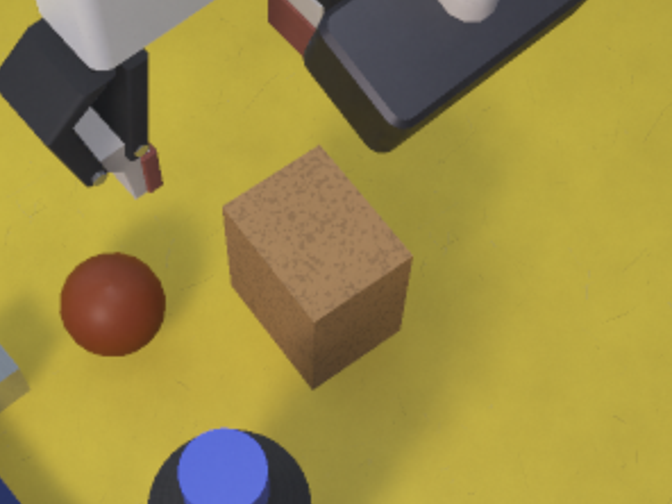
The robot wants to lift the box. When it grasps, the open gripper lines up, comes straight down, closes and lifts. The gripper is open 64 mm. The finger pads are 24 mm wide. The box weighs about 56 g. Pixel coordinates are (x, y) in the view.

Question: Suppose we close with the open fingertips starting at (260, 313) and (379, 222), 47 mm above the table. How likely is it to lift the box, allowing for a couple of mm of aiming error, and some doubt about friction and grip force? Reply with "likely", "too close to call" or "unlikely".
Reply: likely
